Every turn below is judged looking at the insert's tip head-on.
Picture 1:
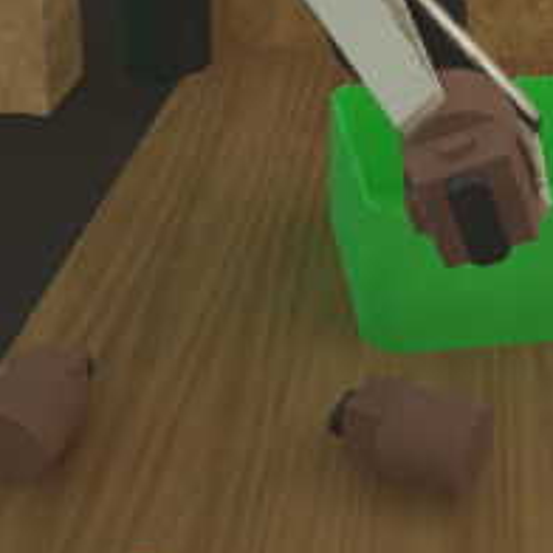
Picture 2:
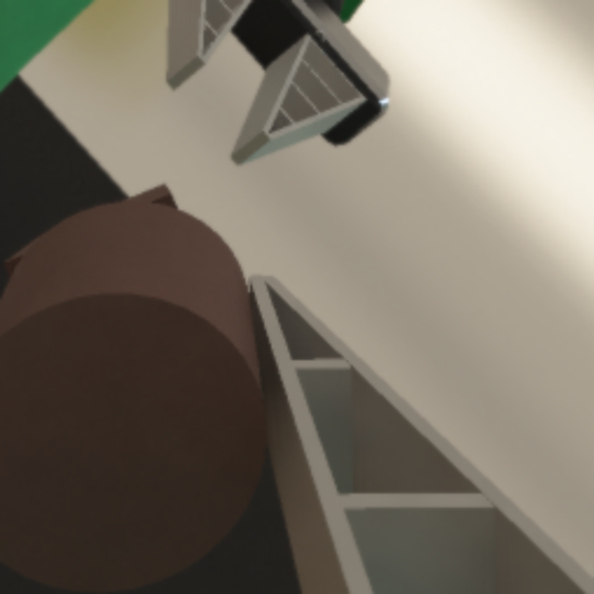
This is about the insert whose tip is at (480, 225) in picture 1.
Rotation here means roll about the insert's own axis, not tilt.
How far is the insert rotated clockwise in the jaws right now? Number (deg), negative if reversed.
23
